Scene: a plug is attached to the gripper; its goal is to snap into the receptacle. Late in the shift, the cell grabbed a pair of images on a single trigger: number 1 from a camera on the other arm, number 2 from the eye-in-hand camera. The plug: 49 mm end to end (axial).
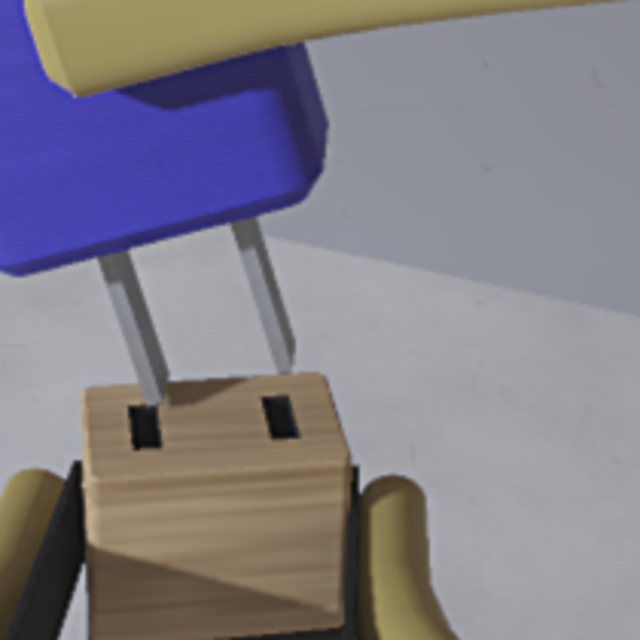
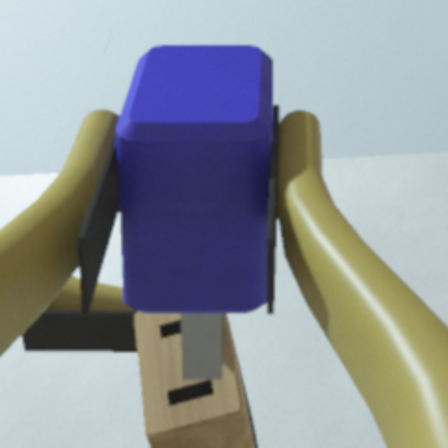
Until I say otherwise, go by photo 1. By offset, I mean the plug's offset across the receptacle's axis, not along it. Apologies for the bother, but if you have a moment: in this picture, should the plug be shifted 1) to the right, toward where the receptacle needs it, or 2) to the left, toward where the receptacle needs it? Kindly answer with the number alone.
2
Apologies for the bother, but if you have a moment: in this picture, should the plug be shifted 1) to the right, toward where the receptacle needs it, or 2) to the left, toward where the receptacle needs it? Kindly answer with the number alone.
2
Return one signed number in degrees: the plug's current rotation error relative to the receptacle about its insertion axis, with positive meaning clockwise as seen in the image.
11
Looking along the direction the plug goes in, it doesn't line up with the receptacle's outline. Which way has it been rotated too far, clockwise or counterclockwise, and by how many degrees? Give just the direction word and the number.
clockwise 11
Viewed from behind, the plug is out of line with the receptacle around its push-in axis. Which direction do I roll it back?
Counterclockwise
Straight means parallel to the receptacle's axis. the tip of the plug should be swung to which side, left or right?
left
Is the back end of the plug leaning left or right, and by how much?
Left, 17°
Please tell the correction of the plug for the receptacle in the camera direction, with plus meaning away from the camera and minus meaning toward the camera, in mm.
-4 mm
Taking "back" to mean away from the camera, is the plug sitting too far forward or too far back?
too far back
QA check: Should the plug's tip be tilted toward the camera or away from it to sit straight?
The tip should be tilted 9° away from the camera.
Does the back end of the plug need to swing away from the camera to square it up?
No
